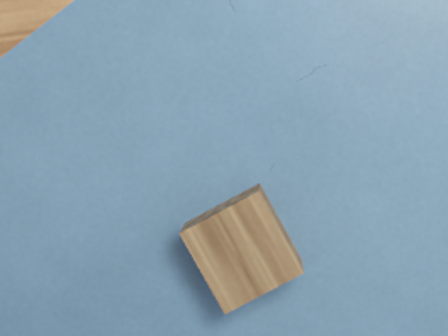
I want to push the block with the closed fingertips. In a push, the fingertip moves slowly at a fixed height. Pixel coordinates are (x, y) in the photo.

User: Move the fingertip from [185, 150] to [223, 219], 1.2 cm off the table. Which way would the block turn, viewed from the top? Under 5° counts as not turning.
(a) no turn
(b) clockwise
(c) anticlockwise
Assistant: a
